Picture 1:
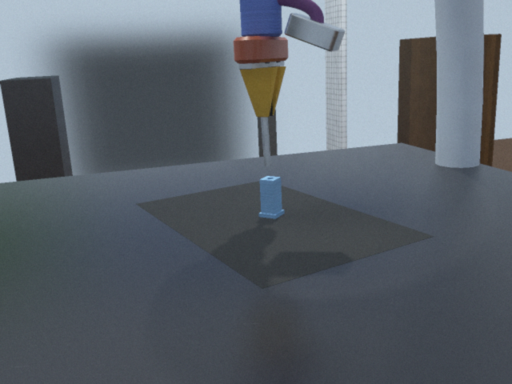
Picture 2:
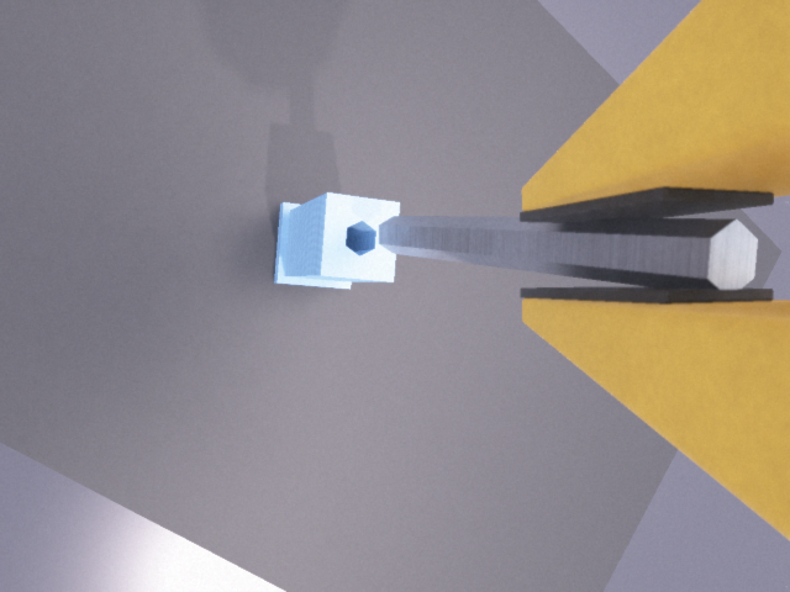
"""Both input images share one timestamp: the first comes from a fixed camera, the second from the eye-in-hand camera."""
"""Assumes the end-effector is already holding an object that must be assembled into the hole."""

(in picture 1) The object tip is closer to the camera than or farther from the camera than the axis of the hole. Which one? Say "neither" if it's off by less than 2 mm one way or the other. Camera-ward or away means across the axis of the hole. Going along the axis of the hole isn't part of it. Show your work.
Picture 1: tip at [267, 166], hole at [270, 178]
Picture 2: tip at [393, 234], hole at [361, 238]
Let g be the gap along the axis, d the offset away from picture 1's camera, and s the offset to the right in picture 1
s ≈ -2.4 mm
In picture 1 it looks 14.3 mm out along the axis: 0.97 g + 0.23 d = 14.3
In picture 2 it looks 0.5 mm across the axis (down is positive): 0.98 d + 0.2 s = 0.5
Solving: g = 14.5 mm, d = 1.0 mm
Final answer: neither

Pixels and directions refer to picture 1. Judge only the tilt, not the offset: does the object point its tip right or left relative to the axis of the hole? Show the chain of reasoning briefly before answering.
Tip at [267, 166]
50 mm back along its center line: [264, 123]
If it were straight, that would be at [266, 123]
The difference has a component of 1.4 px left
At about 0.87 px/mm, that's 1.4 / 0.87 = 1.6 mm
Its tail end leans asin(1.6 / 50) = 2° that way, so its tip points right
Final answer: right

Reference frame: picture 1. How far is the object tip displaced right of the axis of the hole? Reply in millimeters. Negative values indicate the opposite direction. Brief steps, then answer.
Tip at [267, 166], hole at [270, 178]
Gap along the axis ≈ 14.4 mm
Pushed straight in, it lands at [268, 178]
Its miss has a component of 2.1 px left
Scale that way ≈ 0.85 px/mm
Offset = 2.1 / 0.85 = 2.5 mm
Final answer: -2.5

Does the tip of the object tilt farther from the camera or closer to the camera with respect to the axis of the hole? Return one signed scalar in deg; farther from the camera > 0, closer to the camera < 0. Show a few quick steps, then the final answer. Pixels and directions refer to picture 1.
If it were straight, the object would be seen about 78° from end-on
It's seen about 85° from end-on
Its tail end leans 85 - 78 = 7° farther from the camera, so its tip points closer to the camera
Final answer: -7

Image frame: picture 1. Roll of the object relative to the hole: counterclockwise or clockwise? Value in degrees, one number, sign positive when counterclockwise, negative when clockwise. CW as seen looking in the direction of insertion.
5

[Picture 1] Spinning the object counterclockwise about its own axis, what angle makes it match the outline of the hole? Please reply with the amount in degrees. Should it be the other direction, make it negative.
-5
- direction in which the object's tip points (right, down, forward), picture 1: [0.08, 0.99, 0.14]
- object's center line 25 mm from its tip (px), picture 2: [451, 238]
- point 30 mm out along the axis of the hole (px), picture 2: [409, 229]
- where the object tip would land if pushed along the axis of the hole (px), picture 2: [371, 238]

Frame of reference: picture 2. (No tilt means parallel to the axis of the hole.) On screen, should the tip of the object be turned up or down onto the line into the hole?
down

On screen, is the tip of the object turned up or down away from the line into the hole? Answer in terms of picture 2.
up
